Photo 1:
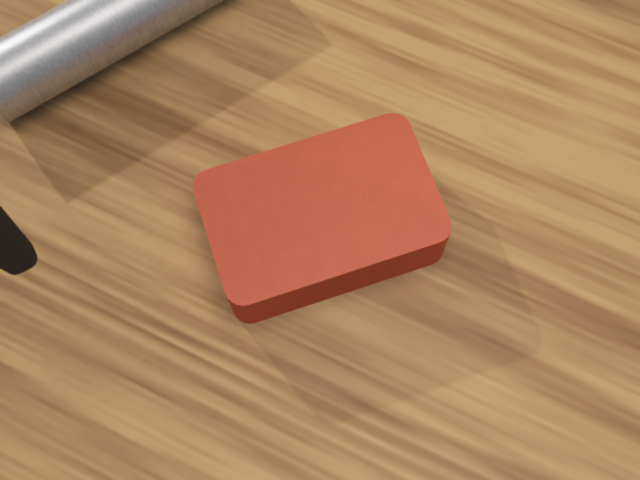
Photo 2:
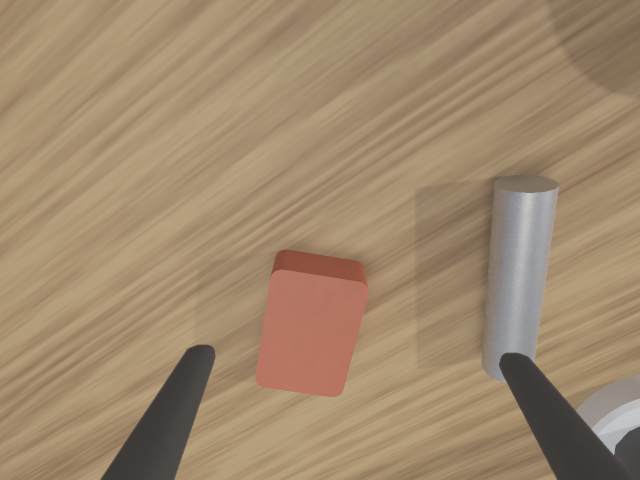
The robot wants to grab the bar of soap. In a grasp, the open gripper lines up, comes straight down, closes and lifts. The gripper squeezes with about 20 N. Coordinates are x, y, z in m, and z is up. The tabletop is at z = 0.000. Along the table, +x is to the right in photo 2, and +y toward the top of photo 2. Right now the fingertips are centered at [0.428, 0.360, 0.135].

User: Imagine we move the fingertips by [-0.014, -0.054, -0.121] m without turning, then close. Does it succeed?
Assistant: Yes.

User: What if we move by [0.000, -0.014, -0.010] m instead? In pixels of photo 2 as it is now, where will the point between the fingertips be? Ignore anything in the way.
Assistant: [354, 371]

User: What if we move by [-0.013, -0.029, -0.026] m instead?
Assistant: [310, 374]

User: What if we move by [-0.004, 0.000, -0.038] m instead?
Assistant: [337, 280]
